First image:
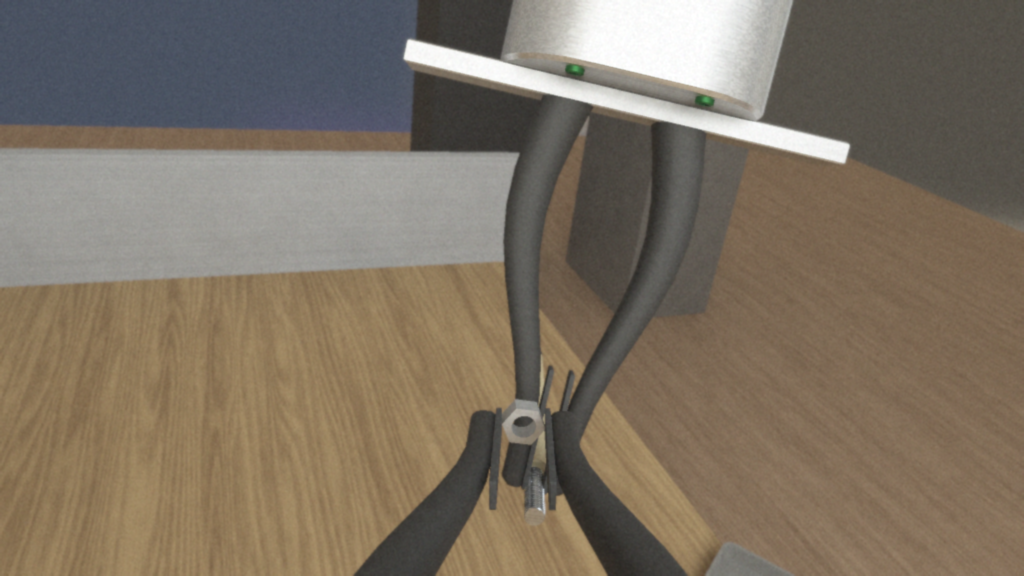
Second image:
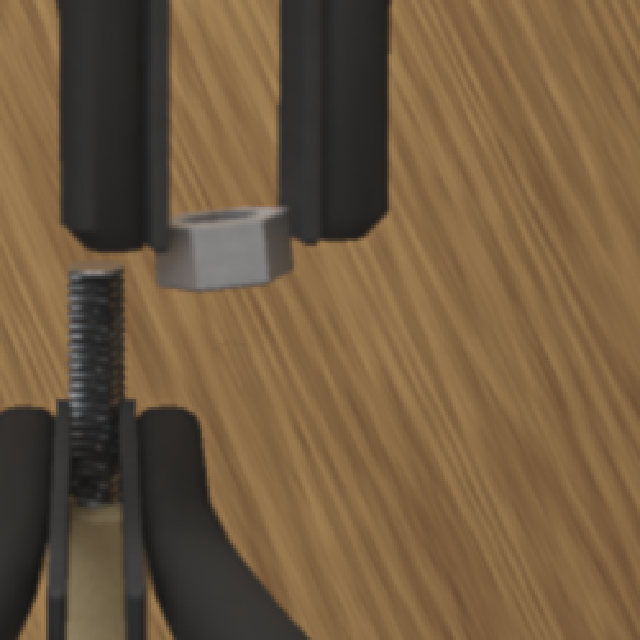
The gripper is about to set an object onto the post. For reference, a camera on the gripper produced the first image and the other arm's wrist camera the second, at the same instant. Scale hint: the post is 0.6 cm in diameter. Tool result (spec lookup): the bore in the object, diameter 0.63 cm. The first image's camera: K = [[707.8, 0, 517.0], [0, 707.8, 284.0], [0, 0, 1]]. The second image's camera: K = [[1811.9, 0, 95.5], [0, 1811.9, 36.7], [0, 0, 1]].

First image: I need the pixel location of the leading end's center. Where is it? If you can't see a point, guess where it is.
(522, 416)

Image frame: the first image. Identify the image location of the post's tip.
(534, 516)

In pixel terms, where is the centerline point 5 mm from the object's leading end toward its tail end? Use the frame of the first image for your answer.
(523, 426)

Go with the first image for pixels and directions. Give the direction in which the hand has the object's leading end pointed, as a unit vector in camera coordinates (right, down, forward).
[-0.07, -0.33, 0.94]

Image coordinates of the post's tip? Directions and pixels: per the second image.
(95, 266)

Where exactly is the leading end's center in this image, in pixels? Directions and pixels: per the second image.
(226, 280)

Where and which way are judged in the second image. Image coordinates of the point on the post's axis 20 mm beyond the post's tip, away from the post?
(94, 61)

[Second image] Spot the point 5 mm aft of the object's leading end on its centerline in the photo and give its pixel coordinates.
(219, 218)

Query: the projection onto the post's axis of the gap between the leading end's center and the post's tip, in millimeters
5.5 mm

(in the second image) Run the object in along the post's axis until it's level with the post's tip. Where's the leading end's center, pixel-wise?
(226, 347)

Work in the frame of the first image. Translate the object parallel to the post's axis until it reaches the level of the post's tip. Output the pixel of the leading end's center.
(522, 407)

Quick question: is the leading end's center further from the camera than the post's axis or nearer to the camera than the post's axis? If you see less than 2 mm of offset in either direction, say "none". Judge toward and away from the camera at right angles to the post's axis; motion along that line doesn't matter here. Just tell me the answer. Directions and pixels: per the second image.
nearer

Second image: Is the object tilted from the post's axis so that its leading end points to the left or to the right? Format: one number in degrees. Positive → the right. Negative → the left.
6.1
